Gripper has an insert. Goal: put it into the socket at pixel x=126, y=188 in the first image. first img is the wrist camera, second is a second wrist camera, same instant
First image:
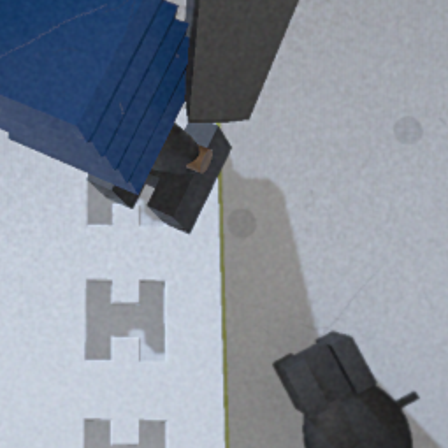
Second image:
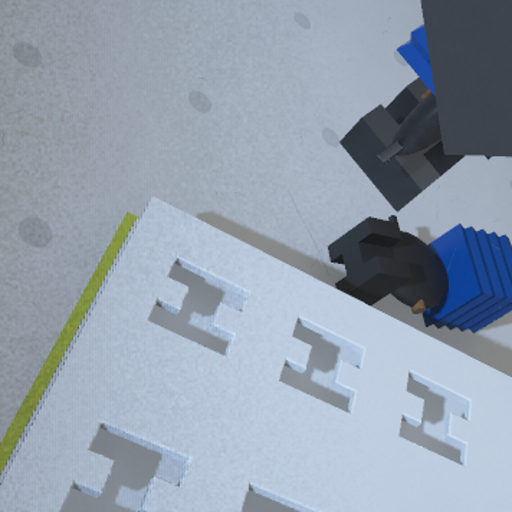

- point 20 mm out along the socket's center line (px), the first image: [130, 163]
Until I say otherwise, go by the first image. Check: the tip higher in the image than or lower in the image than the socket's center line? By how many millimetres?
lower, 12.2 mm
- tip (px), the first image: [169, 174]
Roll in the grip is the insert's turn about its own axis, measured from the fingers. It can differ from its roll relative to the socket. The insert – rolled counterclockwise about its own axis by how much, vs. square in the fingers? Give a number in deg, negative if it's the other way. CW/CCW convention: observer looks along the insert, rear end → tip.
-28
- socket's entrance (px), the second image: [201, 305]
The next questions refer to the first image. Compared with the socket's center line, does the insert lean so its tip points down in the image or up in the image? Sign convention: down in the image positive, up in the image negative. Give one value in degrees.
4
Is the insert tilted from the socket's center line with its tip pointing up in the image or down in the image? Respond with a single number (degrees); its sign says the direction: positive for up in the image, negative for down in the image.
-4
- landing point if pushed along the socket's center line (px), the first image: [150, 241]
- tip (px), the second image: [396, 155]
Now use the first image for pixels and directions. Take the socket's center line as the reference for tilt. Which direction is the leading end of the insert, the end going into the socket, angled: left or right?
right
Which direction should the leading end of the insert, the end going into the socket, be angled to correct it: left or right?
left
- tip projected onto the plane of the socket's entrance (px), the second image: [260, 310]
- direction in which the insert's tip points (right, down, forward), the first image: [0.34, 0.36, 0.87]
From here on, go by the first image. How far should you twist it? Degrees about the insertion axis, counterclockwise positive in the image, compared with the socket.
+27
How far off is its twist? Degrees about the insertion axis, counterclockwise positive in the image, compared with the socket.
-27
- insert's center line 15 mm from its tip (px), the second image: [431, 122]
